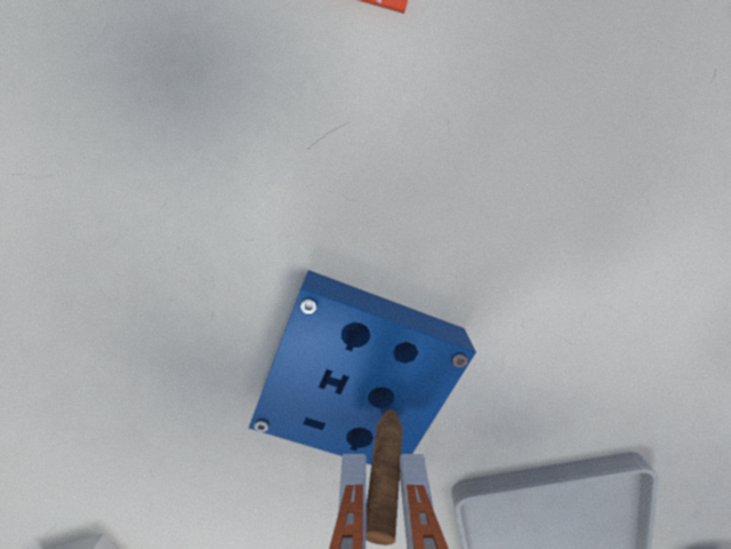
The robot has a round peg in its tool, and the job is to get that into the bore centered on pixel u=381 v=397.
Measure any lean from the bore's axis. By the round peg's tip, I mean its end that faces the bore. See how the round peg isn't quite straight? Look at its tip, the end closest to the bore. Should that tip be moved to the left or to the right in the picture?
Left
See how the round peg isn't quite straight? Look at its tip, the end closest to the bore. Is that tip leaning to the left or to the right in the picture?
Right
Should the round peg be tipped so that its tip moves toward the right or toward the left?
Its tip should move toward the left.
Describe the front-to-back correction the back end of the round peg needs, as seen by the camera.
Leaning toward the camera
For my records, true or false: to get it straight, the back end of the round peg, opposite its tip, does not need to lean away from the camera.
True
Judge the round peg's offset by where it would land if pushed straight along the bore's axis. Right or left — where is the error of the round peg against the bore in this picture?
Right
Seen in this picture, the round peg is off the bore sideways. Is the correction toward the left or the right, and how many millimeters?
Toward the left, 3.9 mm
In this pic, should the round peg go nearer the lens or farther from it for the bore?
Nearer
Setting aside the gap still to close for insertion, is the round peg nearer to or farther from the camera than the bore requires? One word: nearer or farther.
farther
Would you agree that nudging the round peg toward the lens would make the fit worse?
No
